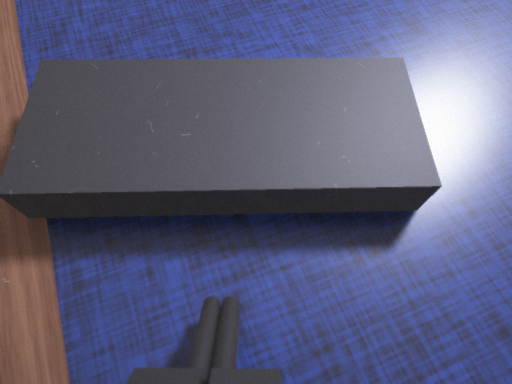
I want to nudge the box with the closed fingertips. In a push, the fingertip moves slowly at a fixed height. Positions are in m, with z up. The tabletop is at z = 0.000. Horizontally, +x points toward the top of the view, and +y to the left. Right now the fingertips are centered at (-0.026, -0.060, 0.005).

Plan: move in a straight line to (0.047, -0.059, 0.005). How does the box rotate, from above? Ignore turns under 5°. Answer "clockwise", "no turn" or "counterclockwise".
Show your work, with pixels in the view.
The push goes from (221, 314) to (224, 147).
In the view, it goes mostly up.
The center of mass is at (225, 133). Projected to the push's height, it's at (226, 142).
The push's line passes through the center of mass.
Pushing up, through the center of mass, slides it with almost no turn.
Answer: no turn

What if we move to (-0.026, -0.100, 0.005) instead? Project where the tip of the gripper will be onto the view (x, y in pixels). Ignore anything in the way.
(329, 314)
